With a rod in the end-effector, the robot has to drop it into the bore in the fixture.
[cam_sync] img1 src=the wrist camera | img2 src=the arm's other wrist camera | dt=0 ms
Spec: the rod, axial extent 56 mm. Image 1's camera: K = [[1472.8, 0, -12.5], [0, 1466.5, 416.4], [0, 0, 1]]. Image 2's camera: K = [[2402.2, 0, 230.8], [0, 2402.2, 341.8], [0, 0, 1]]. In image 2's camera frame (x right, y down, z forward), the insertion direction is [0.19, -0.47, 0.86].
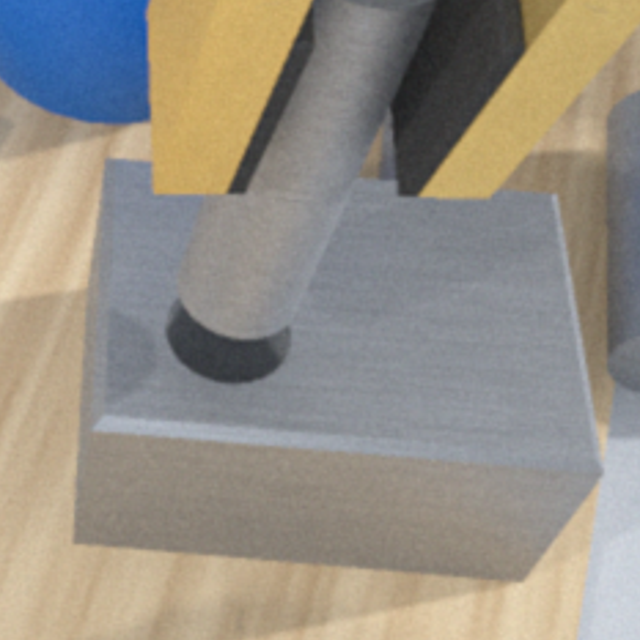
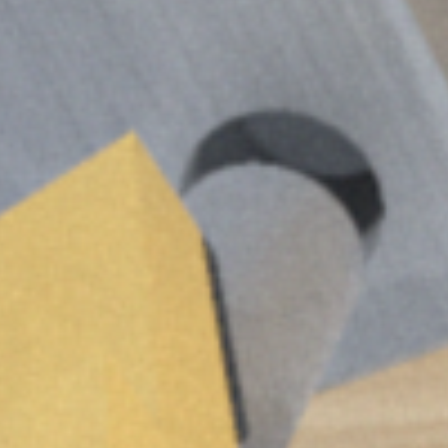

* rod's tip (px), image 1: (237, 289)
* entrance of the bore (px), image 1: (228, 331)
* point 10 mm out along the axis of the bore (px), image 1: (240, 288)
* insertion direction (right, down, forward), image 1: [-0.03, 0.54, 0.84]
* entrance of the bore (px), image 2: (281, 205)
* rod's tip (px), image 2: (263, 259)
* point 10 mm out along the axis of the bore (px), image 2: (260, 257)
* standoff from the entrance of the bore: 9.7 mm
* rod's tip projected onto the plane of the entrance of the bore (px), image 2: (283, 209)
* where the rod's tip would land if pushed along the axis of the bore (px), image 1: (225, 331)
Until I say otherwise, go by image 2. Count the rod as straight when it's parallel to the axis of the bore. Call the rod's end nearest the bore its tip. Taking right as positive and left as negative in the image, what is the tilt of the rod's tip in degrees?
4°
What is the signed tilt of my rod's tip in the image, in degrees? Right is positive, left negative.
4°
